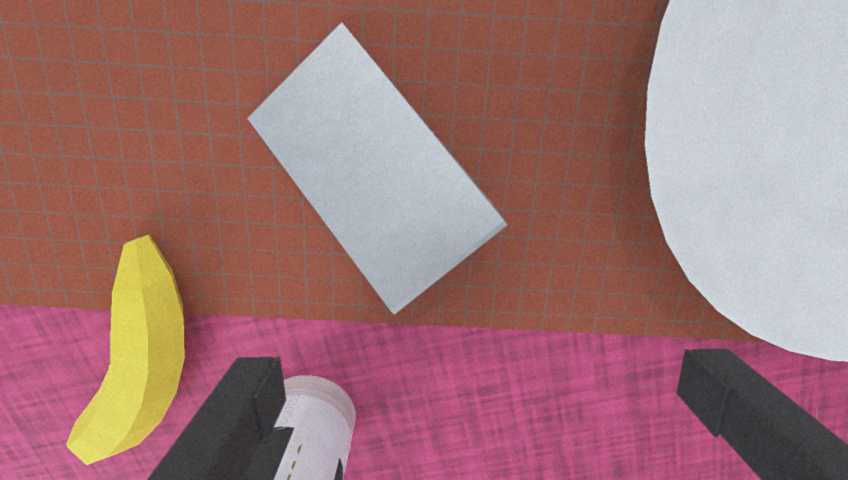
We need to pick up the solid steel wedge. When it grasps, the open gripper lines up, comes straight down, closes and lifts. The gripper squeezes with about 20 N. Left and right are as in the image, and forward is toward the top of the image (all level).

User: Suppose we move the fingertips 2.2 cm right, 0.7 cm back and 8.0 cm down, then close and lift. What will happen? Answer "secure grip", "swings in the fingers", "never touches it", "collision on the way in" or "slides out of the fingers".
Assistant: collision on the way in

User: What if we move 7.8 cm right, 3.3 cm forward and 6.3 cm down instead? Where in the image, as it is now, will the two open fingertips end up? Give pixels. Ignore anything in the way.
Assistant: (543, 192) and (810, 187)

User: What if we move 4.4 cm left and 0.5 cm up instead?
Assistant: (92, 390) and (505, 383)
